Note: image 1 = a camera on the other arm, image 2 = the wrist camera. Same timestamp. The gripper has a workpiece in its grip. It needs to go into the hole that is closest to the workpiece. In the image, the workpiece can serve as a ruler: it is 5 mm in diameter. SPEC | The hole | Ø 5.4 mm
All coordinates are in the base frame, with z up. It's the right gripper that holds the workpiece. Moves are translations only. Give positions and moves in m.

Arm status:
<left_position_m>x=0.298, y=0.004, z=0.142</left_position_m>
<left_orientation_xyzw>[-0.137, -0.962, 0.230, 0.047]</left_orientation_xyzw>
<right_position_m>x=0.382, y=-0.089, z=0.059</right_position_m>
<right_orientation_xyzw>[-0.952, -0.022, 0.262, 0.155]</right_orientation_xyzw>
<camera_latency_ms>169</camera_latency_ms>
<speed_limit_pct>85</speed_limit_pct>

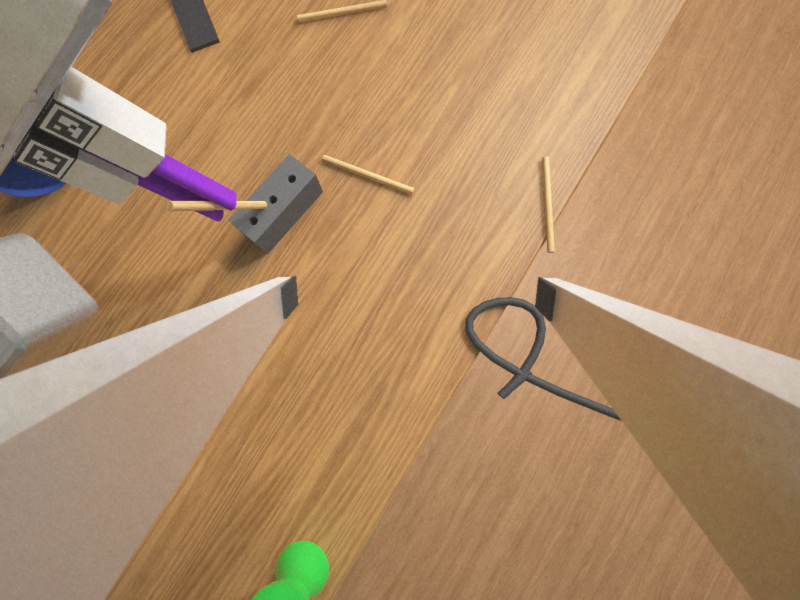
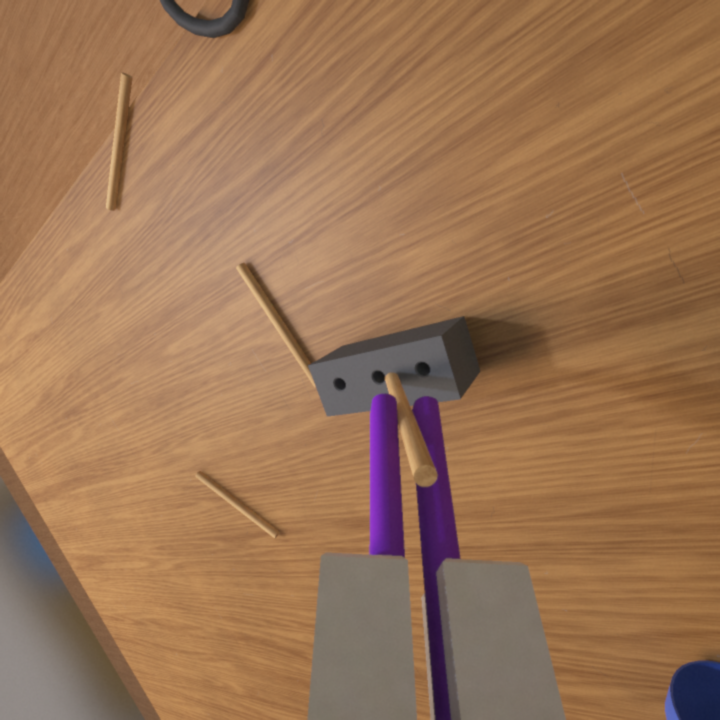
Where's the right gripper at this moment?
x=0.382, y=-0.089, z=0.059
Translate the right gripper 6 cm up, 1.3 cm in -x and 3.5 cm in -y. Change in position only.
x=-0.013, y=-0.035, z=0.060
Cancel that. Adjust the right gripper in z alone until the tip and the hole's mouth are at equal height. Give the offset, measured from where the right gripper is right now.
x=0.000, y=0.000, z=-0.002
